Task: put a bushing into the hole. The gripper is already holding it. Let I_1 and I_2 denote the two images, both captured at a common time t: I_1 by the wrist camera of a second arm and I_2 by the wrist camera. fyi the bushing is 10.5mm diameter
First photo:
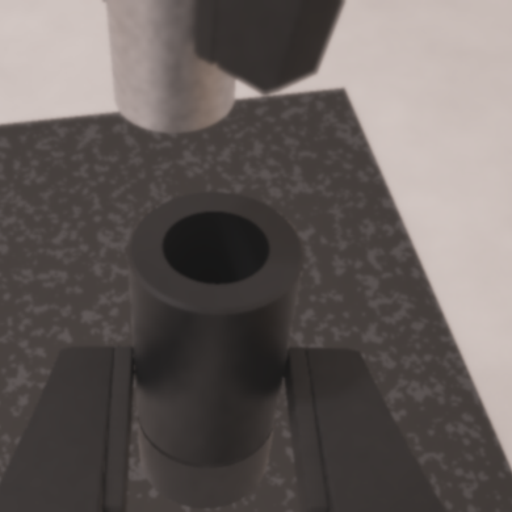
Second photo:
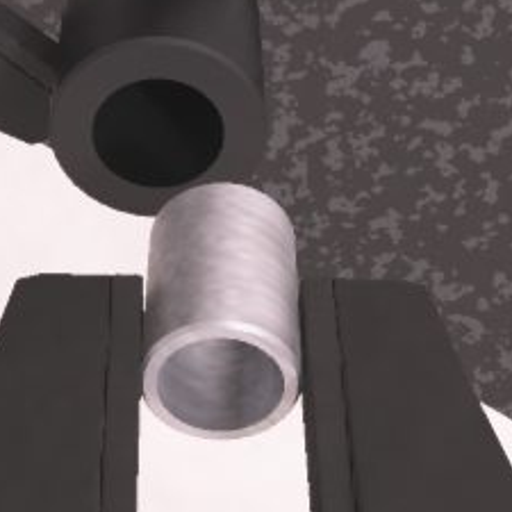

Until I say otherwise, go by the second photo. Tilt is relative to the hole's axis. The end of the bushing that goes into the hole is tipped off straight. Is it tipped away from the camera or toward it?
away
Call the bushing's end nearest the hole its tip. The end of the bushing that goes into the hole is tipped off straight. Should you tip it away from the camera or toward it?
toward
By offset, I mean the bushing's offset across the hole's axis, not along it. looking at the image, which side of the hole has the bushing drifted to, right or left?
right
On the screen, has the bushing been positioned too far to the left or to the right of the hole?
It has been positioned too far to the right.
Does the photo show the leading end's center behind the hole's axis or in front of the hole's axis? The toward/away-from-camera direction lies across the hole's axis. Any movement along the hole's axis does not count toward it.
In front
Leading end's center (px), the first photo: [174, 94]
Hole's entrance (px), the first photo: [215, 246]
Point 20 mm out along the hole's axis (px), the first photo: [226, 57]
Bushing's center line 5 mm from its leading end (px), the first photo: [173, 40]
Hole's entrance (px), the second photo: [158, 135]
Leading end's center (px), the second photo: [221, 242]
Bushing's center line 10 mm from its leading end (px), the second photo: [220, 333]
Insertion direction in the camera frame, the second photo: [0.01, -0.69, 0.73]
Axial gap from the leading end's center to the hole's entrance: 0.015 m
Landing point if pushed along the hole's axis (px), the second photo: [218, 123]
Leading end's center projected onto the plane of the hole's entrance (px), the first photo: [174, 227]
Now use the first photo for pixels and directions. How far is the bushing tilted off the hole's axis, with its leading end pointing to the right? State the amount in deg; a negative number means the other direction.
+1
